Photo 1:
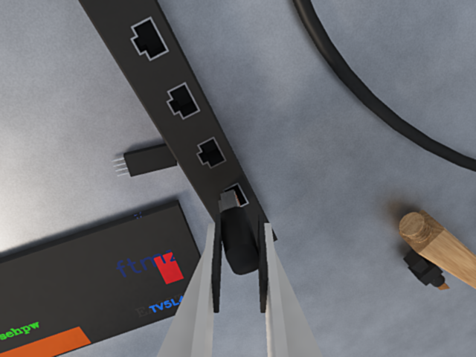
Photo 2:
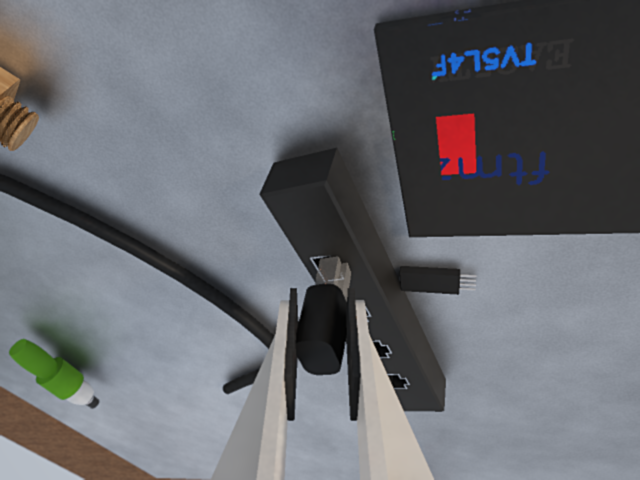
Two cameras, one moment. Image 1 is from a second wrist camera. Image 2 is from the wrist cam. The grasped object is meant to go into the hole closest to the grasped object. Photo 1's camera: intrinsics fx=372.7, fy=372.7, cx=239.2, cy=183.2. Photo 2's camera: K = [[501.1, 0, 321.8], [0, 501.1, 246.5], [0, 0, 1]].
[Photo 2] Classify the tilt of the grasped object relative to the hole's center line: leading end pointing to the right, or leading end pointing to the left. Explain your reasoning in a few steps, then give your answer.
Leading end at [334, 269]
30 mm back along its center line: [321, 337]
If it were straight, that would be at [315, 341]
The difference has a component of 4.5 px to the right
At about 3.25 px/mm, that's 4.5 / 3.25 = 1.4 mm
Its back end leans asin(1.4 / 30) = 3° that way, so its leading end points to the left
Answer: left
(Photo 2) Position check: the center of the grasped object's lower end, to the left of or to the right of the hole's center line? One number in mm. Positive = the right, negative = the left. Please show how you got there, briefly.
Leading end at [334, 269], hole at [327, 268]
Gap along the axis ≈ 0.8 mm
Pushed straight in, it lands at [334, 267]
Its miss has a component of 6.8 px to the right
Scale that way ≈ 2.84 px/mm
Offset = 6.8 / 2.84 = 2.4 mm
Answer: 2.4
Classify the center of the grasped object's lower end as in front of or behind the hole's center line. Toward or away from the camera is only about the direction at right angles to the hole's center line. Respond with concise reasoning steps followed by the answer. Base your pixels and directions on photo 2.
Photo 2: leading end at [334, 269], hole at [327, 268]
Photo 1: leading end at [230, 200], hole at [235, 196]
Let g be the gap along the axis, d the offset away from photo 2's camera, and s the offset to the right in photo 2
s ≈ 2.4 mm
In photo 2 it looks -0.4 mm out along the axis: 0.78 g + 0.63 d - 0.01 s = -0.4
In photo 1 it looks 0.7 mm out along the axis: 0.55 g - 0.75 d - 0.38 s = 0.7
Solving: g = 0.8 mm, d = -1.6 mm
Answer: in front
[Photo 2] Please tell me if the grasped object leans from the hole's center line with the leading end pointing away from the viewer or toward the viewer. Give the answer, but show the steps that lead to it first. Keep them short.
If it were straight, the grasped object would be seen about 51° from end-on
It's seen about 45° from end-on
Its back end leans 51 - 45 = 6° toward the viewer, so its leading end points away from the viewer
Answer: away
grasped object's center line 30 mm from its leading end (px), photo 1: [240, 245]
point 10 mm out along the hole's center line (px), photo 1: [240, 208]
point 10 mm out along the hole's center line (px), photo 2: [321, 290]
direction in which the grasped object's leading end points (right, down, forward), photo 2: [0.15, -0.66, 0.74]
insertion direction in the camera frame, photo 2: [0.21, -0.72, 0.66]
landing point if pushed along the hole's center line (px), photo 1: [230, 199]
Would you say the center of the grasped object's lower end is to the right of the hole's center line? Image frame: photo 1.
no
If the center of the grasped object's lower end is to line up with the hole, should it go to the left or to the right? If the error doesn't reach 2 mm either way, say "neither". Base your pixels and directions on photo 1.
right
